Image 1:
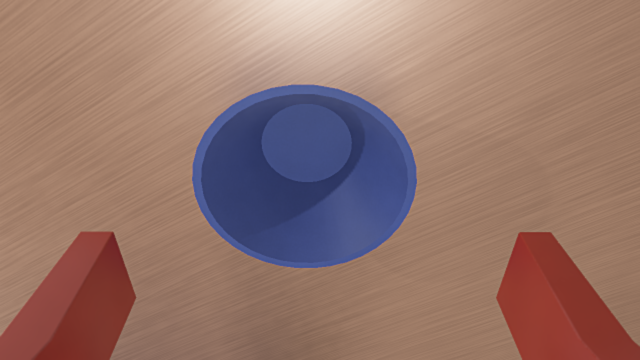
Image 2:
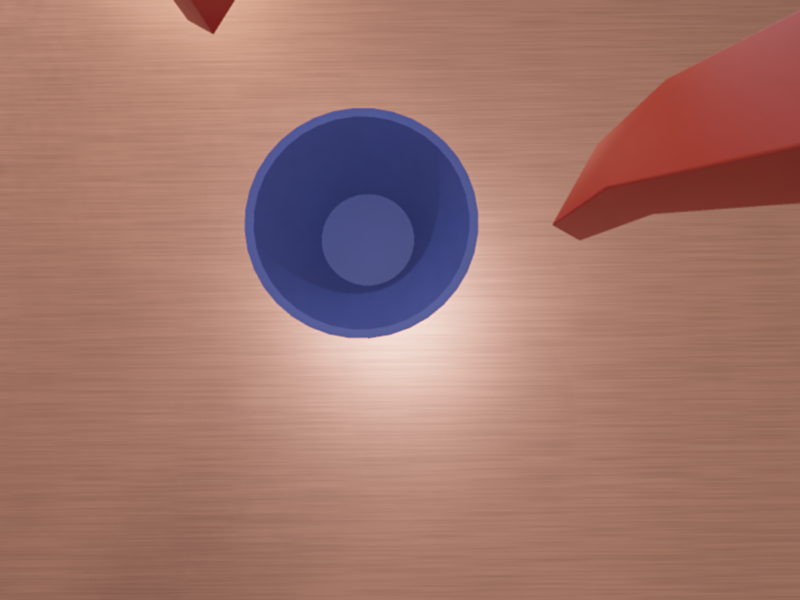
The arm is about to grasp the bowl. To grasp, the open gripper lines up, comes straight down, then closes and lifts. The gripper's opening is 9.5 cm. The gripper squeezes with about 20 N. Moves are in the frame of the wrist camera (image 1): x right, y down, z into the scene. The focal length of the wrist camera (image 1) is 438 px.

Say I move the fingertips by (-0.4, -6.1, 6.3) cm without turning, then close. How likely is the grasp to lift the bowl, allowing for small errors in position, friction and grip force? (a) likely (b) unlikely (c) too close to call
c

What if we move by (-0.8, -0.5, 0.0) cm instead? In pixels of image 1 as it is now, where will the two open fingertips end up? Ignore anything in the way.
(94, 248) and (475, 249)

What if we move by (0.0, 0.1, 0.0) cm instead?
(125, 271) and (506, 271)

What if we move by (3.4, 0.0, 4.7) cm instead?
(278, 240) and (545, 241)

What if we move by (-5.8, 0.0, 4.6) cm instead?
(17, 241) and (286, 241)

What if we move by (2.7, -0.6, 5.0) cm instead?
(262, 222) and (523, 223)

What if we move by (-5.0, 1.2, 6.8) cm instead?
(75, 263) and (310, 263)
